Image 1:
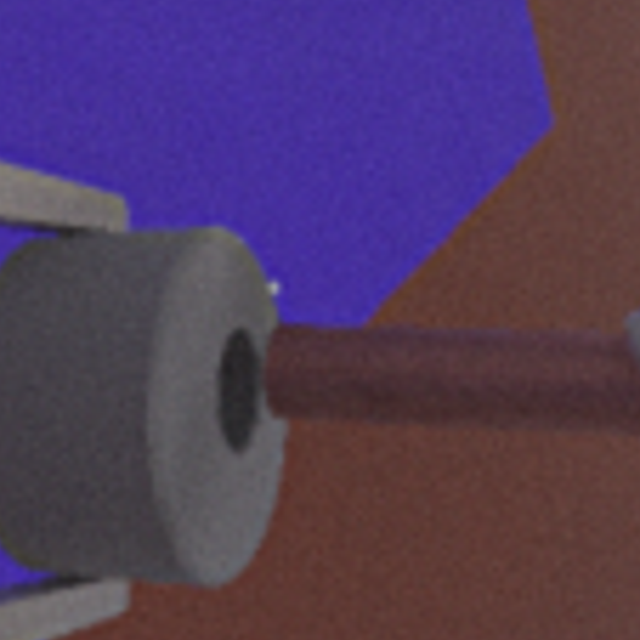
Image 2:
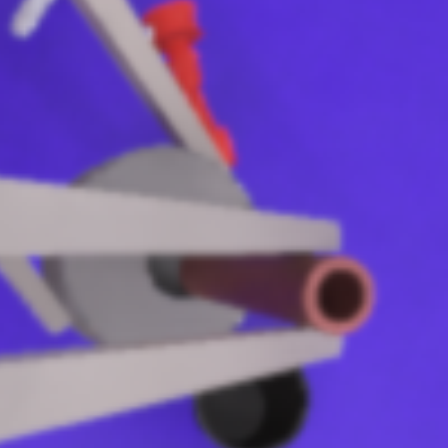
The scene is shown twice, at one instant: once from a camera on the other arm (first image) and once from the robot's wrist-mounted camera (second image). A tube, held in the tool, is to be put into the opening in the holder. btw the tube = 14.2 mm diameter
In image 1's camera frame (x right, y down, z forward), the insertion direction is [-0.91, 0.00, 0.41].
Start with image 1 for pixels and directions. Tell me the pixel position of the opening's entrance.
[240, 391]

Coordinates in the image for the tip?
[278, 371]

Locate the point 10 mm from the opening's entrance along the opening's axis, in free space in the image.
[305, 392]

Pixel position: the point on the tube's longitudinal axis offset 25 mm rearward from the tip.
[444, 377]

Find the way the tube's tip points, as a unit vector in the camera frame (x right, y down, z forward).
[-0.93, -0.04, 0.37]

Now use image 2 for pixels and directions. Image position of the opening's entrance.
[182, 262]

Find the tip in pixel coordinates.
[207, 269]

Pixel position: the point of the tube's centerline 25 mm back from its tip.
[245, 277]

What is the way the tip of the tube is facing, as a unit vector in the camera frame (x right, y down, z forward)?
[-0.46, -0.06, 0.88]

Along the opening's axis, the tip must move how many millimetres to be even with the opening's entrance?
4.3 mm

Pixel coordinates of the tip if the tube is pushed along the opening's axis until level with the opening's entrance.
[201, 269]

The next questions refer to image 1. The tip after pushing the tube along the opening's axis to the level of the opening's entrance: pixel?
[250, 371]

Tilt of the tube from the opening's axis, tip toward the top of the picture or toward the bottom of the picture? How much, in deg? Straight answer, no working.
2 degrees up

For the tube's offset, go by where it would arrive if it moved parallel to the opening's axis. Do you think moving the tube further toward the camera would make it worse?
No

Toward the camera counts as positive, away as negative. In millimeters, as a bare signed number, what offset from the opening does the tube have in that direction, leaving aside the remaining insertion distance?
-4.1

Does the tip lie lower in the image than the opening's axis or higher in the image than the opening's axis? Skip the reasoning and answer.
higher
